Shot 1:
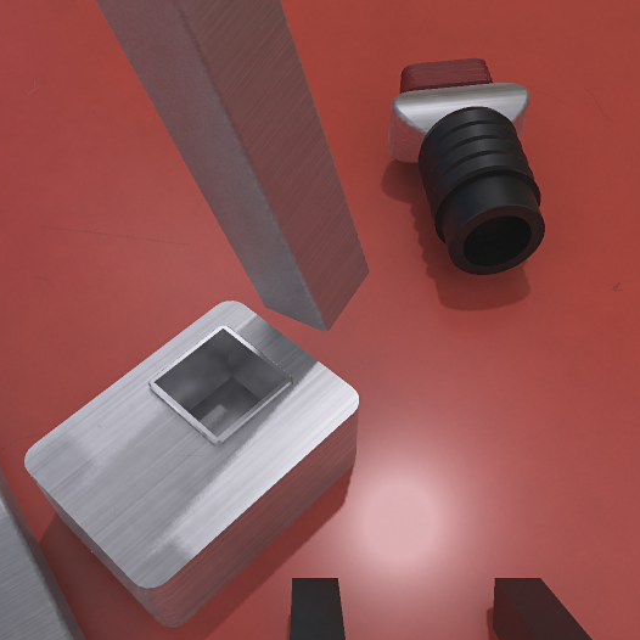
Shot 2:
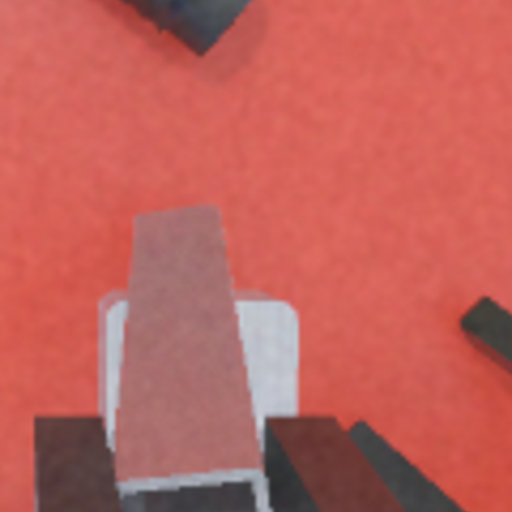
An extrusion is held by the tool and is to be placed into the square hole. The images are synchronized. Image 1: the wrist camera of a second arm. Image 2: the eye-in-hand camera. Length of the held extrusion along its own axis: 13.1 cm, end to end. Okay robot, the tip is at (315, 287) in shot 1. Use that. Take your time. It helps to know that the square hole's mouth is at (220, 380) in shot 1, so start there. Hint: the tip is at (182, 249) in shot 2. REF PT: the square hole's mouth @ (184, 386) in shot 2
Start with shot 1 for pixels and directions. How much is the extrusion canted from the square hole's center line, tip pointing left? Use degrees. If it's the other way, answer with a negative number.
-14.7
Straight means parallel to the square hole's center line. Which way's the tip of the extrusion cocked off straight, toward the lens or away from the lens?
Away
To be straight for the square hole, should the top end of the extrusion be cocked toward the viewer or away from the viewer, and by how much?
Away from the viewer, 2.7°
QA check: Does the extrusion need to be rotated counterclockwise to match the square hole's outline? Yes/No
No
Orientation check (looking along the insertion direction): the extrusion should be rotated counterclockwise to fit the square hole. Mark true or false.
False
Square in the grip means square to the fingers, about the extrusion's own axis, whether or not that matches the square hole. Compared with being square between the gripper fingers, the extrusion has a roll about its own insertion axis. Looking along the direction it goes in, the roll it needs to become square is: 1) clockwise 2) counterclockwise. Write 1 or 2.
1
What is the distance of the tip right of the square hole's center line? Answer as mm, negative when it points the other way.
25
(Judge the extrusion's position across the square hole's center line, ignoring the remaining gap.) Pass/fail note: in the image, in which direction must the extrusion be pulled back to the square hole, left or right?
Left
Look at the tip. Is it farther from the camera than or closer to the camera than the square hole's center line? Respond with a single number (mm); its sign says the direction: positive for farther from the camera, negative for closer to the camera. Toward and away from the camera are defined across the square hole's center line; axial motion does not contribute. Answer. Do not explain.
22
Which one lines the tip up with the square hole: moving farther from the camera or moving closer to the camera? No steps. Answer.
closer
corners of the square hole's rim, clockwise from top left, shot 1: (153, 382), (223, 328), (286, 378), (217, 437)
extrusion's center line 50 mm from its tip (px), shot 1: (245, 127)
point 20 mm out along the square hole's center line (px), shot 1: (208, 324)
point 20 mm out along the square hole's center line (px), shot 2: (197, 403)
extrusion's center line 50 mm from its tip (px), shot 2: (185, 323)
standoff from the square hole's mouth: 4 mm
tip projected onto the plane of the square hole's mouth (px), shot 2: (180, 248)
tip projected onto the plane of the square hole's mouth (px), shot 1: (316, 297)
